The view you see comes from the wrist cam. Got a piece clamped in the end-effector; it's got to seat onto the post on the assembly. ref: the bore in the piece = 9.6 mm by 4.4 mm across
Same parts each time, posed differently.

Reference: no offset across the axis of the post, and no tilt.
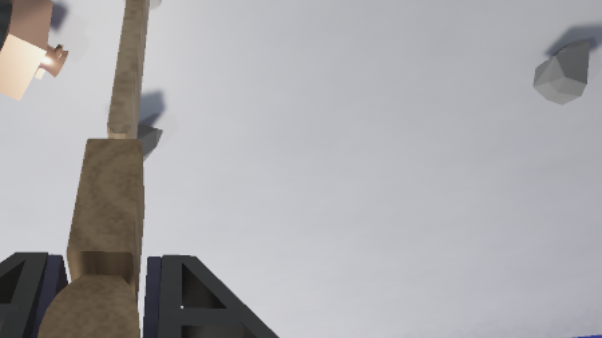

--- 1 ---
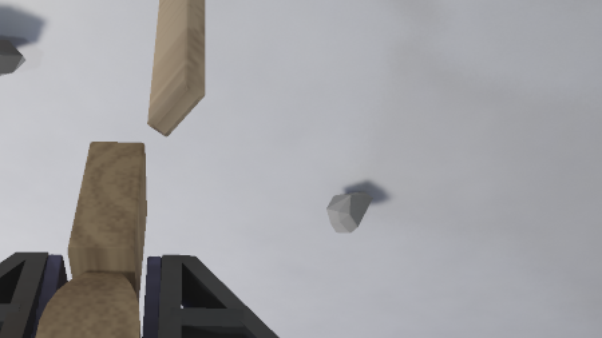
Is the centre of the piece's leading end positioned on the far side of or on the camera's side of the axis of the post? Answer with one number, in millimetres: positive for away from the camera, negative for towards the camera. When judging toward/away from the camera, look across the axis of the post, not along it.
+11
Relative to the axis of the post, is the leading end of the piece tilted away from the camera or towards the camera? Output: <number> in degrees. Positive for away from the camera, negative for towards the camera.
+3
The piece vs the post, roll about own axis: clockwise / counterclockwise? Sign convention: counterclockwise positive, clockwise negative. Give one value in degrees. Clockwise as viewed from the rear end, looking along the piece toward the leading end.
+37
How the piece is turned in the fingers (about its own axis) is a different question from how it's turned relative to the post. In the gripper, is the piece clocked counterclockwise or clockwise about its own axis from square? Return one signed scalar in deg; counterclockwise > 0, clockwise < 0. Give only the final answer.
0
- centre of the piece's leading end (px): (120,179)
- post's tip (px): (175,113)

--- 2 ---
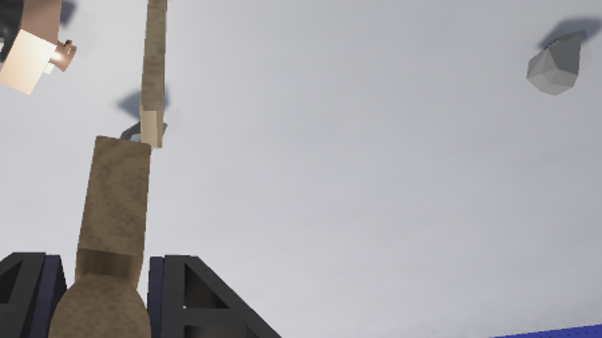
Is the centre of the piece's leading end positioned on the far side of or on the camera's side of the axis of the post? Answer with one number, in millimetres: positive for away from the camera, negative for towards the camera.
-2
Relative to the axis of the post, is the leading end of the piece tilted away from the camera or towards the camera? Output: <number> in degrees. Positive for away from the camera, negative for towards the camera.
0
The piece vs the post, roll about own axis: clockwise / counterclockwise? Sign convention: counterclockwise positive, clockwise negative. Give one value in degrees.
-10
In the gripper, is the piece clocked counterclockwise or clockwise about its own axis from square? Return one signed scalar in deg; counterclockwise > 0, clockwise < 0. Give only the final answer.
-10
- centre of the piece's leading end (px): (118,175)
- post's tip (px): (151,129)

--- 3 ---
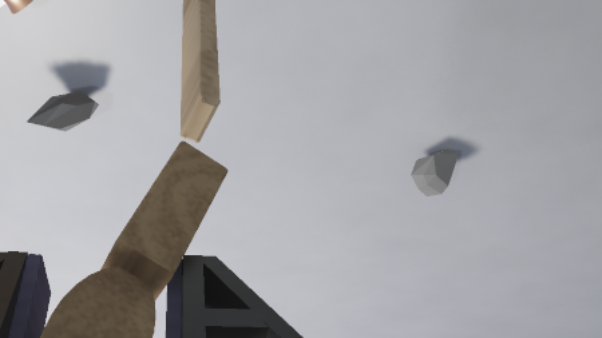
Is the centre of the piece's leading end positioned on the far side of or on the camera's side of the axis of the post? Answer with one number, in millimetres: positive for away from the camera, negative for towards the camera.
-1
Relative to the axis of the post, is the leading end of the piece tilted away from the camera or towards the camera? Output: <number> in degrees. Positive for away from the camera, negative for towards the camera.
+3
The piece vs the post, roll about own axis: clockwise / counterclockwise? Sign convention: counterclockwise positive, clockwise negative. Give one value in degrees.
-1
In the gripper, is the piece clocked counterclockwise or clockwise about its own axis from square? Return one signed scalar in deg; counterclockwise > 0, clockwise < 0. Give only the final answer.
-24
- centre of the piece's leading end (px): (187,184)
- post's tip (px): (199,122)

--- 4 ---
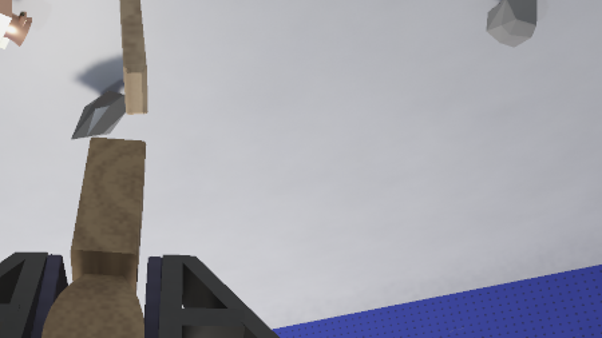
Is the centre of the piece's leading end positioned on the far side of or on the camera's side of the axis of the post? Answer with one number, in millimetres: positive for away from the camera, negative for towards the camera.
+3
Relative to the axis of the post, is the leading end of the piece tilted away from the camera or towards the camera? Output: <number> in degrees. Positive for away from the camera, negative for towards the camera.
+2
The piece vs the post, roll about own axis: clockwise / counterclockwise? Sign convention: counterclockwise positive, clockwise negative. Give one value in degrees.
-4
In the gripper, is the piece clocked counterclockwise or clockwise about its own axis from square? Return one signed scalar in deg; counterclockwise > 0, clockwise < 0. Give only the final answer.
-4
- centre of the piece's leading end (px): (118,175)
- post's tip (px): (136,93)

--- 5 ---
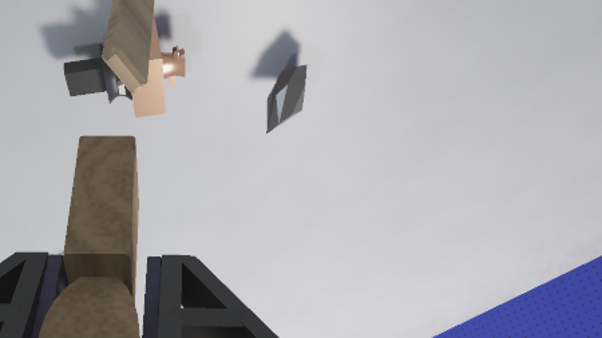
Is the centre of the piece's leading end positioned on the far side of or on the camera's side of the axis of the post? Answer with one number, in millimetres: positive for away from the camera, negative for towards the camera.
0
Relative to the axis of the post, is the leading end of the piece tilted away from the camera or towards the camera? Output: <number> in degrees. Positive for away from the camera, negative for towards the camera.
-2
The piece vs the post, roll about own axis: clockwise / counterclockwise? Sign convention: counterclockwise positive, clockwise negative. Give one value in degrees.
-36
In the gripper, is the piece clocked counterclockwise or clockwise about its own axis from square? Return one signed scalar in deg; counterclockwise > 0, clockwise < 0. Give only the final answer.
0
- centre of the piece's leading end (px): (110,171)
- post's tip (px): (124,73)

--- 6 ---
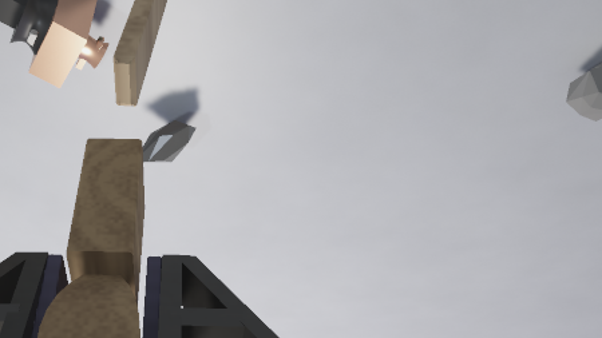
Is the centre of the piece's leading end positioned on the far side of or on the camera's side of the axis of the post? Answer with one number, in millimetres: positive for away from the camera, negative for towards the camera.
+2
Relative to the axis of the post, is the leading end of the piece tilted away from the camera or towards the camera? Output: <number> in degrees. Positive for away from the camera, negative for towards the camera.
0
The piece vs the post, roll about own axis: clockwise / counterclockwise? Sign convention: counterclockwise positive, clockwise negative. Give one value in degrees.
0
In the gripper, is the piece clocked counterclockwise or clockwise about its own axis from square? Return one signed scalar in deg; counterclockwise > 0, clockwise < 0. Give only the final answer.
0
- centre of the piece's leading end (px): (117,175)
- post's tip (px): (124,84)
